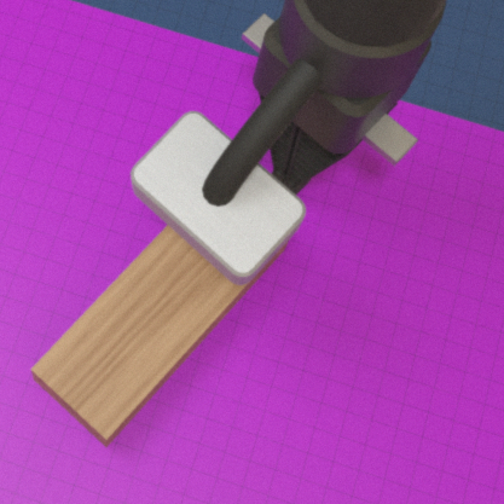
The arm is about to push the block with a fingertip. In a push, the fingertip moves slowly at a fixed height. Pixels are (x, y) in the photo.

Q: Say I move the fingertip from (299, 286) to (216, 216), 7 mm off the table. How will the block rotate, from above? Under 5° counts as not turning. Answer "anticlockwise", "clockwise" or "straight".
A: anticlockwise
